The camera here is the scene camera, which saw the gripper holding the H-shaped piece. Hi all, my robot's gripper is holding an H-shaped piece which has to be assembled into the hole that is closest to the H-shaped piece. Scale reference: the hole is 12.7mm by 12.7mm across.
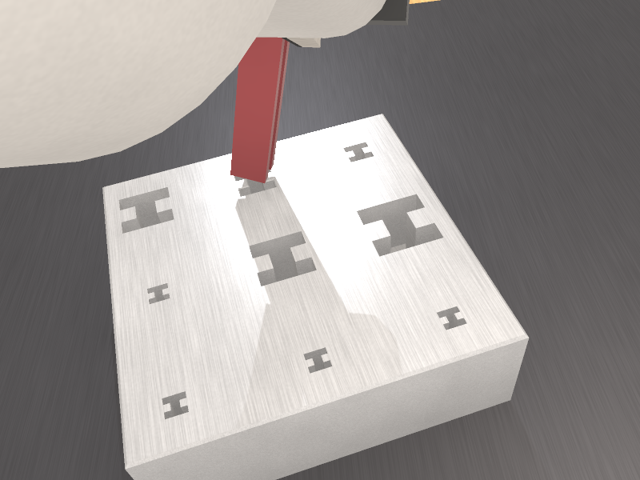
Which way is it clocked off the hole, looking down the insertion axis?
Clockwise
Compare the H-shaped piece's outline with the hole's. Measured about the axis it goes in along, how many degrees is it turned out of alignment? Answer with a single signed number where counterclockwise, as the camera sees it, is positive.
-28 degrees
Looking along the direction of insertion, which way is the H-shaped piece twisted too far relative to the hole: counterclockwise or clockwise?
clockwise
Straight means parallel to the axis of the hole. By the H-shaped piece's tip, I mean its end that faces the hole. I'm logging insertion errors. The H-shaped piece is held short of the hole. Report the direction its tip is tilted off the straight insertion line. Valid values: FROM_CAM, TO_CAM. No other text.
TO_CAM
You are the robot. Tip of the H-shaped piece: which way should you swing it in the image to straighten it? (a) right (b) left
a
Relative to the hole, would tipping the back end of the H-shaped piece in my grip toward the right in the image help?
No
